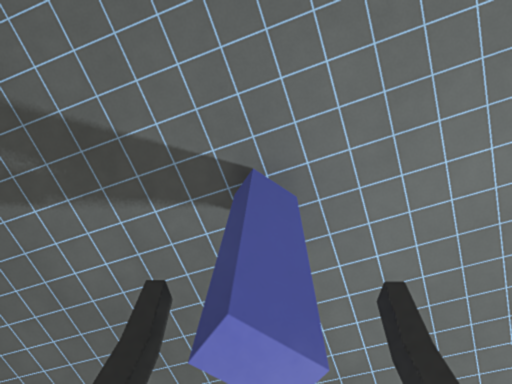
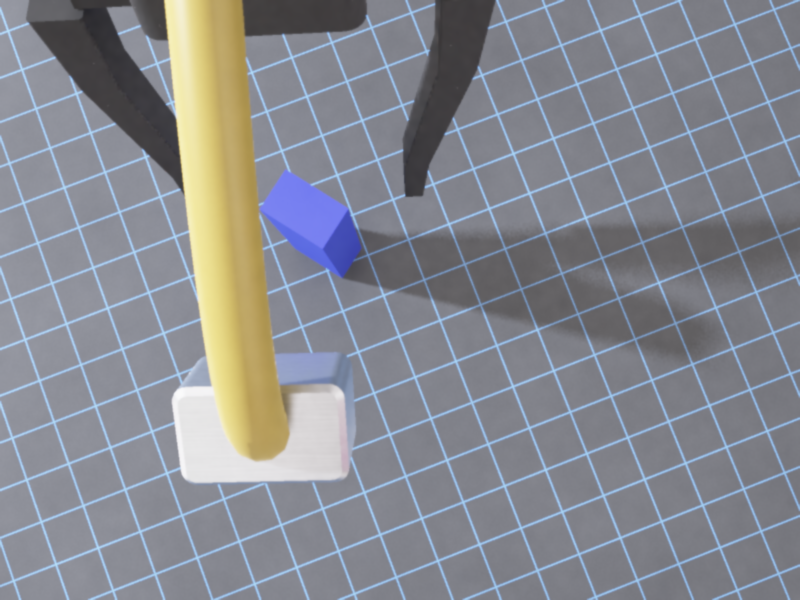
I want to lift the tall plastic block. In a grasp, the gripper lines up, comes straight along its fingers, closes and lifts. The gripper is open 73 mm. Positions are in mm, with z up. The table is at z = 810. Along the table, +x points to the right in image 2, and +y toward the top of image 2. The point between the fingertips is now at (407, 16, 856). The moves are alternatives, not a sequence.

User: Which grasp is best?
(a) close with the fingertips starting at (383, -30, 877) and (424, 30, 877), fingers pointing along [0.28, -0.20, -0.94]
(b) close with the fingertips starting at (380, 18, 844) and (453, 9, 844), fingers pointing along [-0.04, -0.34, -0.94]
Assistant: (a)

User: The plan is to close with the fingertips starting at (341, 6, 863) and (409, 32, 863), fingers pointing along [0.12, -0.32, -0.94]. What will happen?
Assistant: The fingers miss it, and close on air.

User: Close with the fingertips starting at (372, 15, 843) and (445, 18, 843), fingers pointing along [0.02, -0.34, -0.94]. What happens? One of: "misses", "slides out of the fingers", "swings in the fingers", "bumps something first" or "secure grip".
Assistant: slides out of the fingers

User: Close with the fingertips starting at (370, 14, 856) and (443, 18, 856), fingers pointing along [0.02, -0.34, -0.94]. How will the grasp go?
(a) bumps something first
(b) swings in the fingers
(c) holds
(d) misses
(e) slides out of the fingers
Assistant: e

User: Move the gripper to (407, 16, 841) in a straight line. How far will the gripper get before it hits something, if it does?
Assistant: All the way

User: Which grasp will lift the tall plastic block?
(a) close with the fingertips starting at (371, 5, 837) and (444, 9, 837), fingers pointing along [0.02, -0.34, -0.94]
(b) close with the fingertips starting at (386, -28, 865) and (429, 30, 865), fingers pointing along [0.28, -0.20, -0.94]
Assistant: (b)
